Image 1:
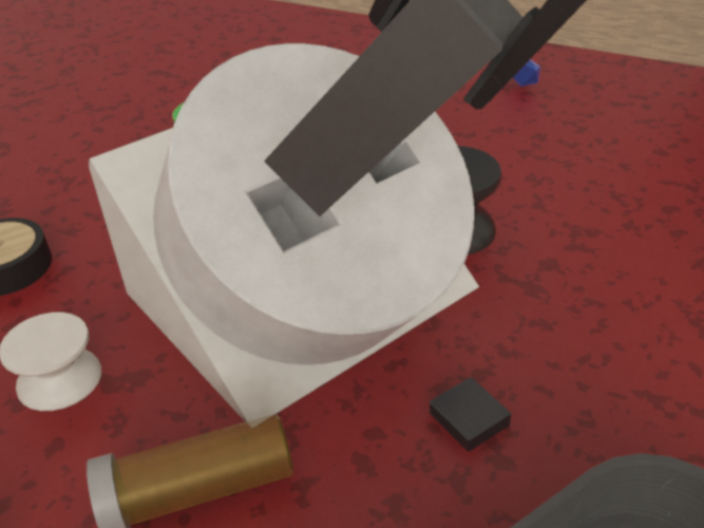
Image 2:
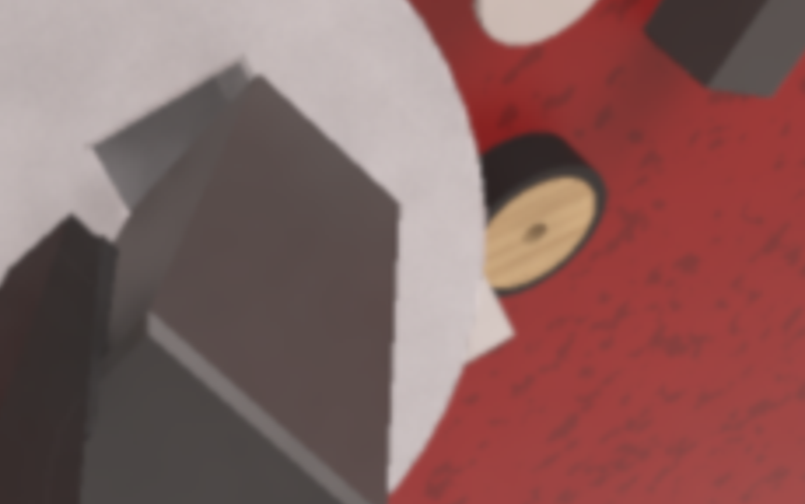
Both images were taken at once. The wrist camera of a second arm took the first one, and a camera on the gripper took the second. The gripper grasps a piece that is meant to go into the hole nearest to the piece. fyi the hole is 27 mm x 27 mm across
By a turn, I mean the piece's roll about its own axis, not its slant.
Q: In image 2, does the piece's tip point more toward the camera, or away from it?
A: Away
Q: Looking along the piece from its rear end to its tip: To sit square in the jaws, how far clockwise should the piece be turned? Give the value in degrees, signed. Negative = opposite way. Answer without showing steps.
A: 6
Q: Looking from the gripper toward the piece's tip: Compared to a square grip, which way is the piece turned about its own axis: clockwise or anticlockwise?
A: Anticlockwise
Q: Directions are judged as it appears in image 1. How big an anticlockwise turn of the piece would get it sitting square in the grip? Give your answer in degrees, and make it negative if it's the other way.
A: -6
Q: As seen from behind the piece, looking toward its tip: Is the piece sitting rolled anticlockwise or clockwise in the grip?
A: Anticlockwise
